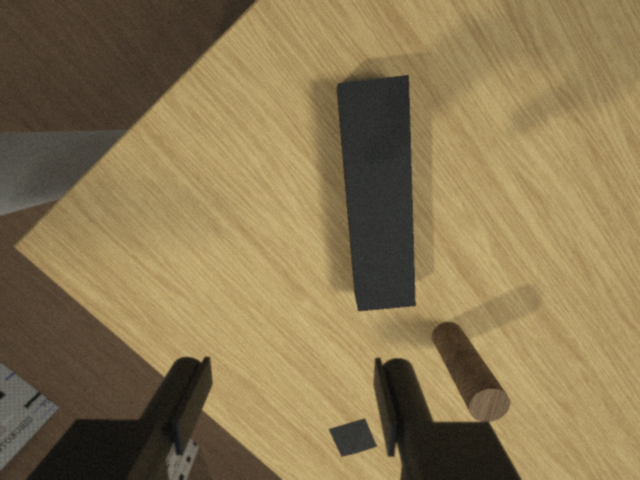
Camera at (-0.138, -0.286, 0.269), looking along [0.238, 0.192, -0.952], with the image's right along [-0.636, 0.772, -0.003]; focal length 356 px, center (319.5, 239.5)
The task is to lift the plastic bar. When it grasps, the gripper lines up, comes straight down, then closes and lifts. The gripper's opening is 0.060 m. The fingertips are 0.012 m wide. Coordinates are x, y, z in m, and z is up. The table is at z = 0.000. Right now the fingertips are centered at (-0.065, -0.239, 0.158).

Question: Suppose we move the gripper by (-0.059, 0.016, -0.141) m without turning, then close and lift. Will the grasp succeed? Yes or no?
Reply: Yes
